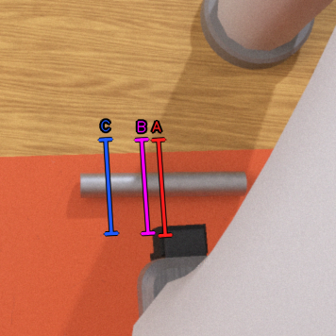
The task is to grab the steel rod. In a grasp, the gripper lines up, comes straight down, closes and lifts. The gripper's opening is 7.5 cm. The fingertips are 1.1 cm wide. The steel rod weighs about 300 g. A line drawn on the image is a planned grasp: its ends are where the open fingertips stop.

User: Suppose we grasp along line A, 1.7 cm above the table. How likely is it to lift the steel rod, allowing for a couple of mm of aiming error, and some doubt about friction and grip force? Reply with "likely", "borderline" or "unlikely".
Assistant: unlikely
